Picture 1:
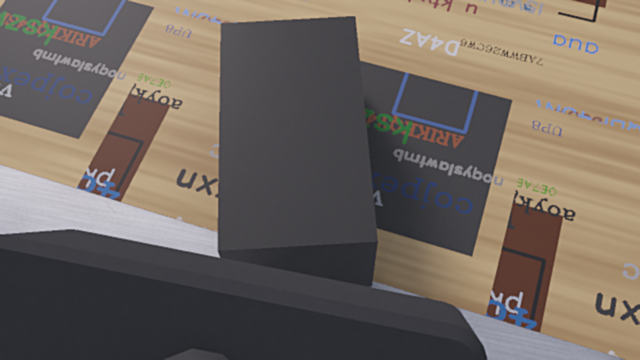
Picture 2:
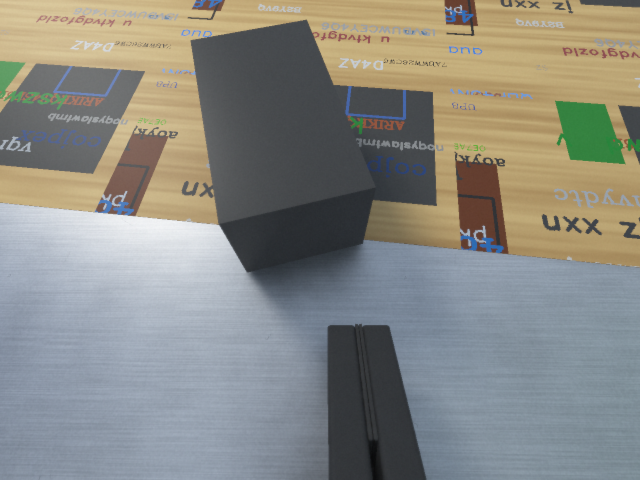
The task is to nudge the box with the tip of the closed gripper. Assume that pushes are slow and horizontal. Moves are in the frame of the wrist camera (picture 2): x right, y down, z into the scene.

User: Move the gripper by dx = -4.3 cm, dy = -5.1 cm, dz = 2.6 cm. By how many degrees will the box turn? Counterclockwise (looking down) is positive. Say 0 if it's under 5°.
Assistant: -25
